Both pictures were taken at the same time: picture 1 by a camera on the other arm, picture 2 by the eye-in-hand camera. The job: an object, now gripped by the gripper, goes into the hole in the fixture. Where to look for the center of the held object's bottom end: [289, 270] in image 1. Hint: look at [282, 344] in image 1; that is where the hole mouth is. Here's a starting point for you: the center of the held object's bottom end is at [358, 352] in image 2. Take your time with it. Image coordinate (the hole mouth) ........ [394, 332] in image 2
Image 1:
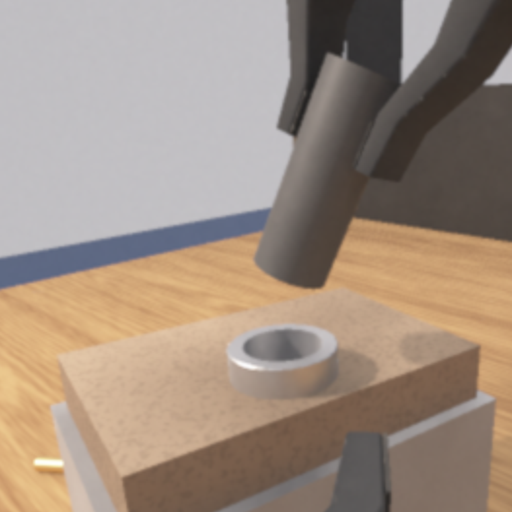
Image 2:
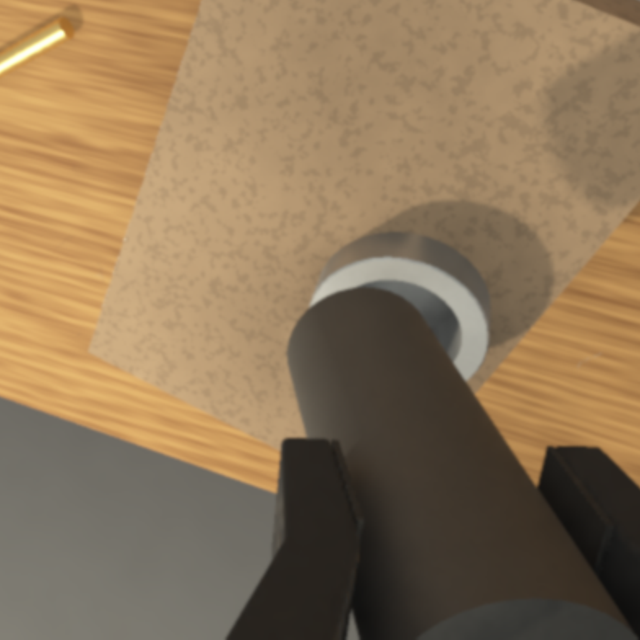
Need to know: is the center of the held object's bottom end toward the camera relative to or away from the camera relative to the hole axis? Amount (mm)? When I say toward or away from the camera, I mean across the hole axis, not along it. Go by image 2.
11.6 mm toward

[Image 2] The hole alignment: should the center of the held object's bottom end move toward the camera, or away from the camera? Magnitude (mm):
11.6 mm away

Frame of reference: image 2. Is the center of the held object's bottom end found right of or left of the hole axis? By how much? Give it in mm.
6.2 mm left

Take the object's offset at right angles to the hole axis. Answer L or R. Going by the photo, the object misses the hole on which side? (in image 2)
L

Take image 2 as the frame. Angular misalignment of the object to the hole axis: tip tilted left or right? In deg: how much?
19° left

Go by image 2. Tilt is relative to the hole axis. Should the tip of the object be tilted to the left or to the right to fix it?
The tip should be tilted to the right.

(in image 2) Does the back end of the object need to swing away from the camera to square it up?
Yes

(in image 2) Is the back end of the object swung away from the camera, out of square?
No
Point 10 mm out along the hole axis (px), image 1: [281, 318]
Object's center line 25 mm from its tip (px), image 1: [314, 208]
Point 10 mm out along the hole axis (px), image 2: [388, 360]
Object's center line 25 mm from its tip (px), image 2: [391, 426]
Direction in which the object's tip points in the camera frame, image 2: [0.02, -0.36, 0.93]
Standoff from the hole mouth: 23.7 mm
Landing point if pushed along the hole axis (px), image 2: [375, 285]
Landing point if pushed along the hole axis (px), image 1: [292, 330]
